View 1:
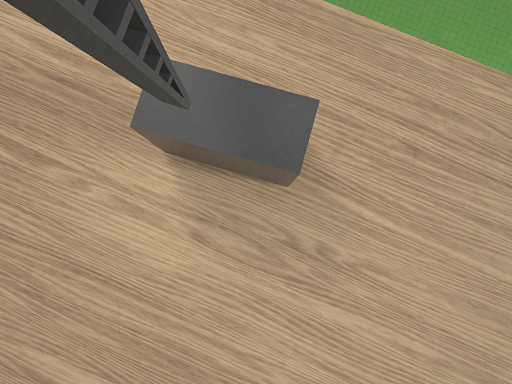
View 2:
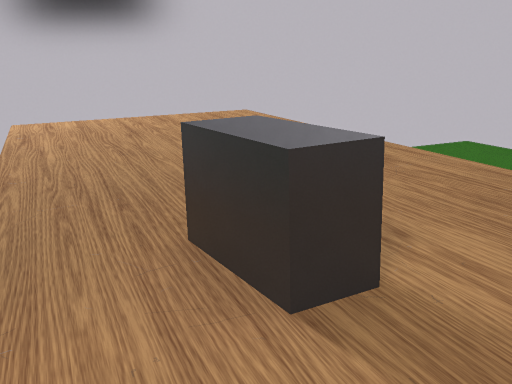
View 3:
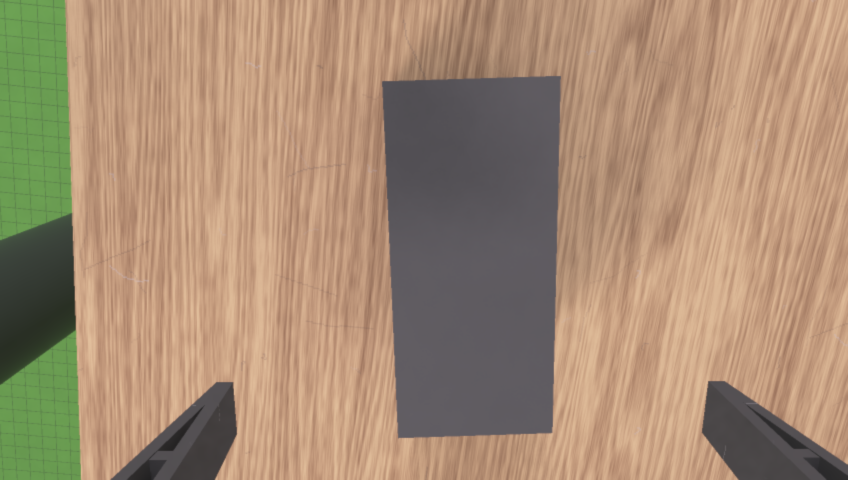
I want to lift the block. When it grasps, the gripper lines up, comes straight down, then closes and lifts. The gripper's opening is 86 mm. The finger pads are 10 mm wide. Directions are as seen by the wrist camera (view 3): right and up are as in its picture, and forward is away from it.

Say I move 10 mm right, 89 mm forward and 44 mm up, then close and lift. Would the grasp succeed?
No

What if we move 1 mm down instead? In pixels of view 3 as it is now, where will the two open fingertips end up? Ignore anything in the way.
(235, 414) and (704, 413)
